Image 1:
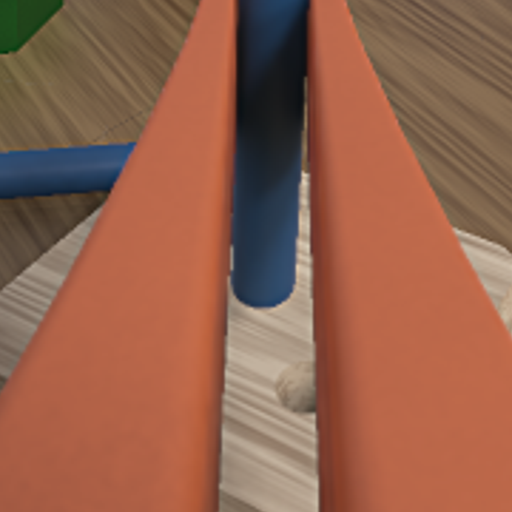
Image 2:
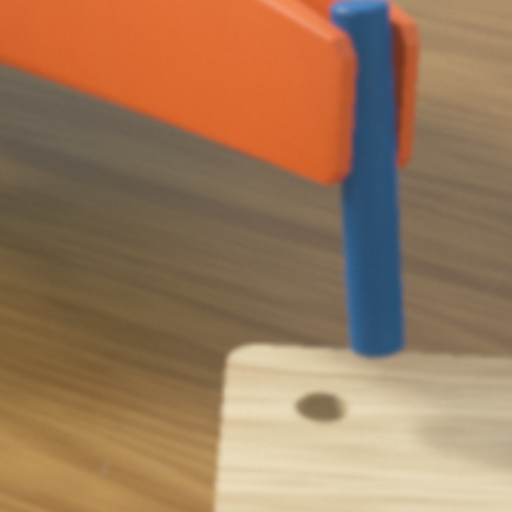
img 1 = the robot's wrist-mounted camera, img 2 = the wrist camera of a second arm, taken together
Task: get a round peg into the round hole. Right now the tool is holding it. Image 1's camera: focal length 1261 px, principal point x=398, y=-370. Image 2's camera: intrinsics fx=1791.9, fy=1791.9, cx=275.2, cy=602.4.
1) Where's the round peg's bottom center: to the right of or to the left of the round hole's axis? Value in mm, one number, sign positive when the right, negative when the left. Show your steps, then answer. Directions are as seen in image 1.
Bottom at x=263, y=283, round hole at x=308, y=386
Gap along the axis ≈ 9.5 mm
Pushed straight in, it lands at x=262, y=359
Its miss has a component of 46.5 px to the left
Scale that way ≈ 9.31 px/mm
Offset = 46.5 / 9.31 = 5.0 mm
Answer: -5.0
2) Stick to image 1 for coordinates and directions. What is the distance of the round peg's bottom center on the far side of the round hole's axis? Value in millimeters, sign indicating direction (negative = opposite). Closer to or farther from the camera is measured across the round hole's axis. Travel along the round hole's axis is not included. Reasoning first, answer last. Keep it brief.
Image 1: bottom at x=263, y=283, round hole at x=308, y=386
Image 2: bottom at x=377, y=349, round hole at x=322, y=407
Let g be the gap along the axis, d the offset away from image 1's camera, and s the offset to the right in image 1
s ≈ -5.0 mm
In image 1 it looks 9.7 mm out along the axis: 0.73 g + 0.68 d + 0.01 s = 9.7
In image 2 it looks 7.8 mm out along the axis: 0.85 g - 0.44 d - 0.3 s = 7.8
Solving: g = 9.5 mm, d = 4.1 mm
Answer: 4.1
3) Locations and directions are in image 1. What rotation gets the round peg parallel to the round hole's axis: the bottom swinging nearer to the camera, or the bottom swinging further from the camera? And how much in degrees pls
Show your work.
Bottom at x=263, y=283
30 mm back along its center line: x=271, y=63
If it were straight, that would be at x=264, y=28
The difference has a component of 29.6 px nearer to the camera
At about 5.25 px/mm, that's 29.6 / 5.25 = 5.6 mm
Its back end leans asin(5.6 / 30) = 11° that way, so its bottom points further from the camera
Answer: nearer, 11°
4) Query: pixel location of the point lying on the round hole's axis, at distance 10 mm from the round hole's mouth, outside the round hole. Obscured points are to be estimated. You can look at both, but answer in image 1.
x=310, y=305
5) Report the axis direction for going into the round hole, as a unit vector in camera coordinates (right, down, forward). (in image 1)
[-0.03, 0.98, 0.21]
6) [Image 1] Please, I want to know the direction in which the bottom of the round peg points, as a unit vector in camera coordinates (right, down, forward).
[-0.07, 0.92, 0.38]
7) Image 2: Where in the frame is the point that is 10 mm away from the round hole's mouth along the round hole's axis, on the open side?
x=327, y=340
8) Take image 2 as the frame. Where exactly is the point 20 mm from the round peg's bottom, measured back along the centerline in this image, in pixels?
x=369, y=194
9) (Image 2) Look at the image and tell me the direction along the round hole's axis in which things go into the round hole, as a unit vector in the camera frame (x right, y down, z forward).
[-0.05, 0.78, 0.62]
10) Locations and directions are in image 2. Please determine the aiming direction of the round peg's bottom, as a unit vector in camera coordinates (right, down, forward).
[0.08, 0.86, 0.50]
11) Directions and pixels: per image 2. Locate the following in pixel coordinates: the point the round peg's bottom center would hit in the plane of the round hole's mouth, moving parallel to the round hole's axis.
x=371, y=413
